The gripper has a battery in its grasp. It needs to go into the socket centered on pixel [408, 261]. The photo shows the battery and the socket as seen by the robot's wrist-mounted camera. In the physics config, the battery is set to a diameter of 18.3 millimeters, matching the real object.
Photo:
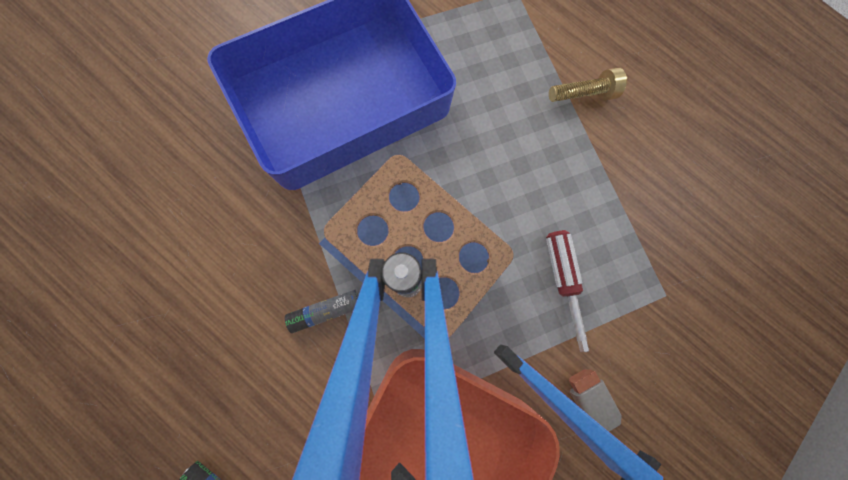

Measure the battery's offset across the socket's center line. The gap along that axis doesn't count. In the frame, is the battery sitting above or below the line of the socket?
Below
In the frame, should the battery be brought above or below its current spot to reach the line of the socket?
Above
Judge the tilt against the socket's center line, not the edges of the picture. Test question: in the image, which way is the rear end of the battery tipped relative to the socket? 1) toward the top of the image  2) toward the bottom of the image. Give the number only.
1
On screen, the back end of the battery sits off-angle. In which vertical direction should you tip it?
Down
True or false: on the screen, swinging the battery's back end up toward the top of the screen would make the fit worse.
True
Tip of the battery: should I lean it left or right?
Left.
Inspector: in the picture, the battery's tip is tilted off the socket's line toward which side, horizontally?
Right
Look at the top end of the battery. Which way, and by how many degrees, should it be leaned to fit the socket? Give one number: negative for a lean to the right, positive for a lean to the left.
-3.8°
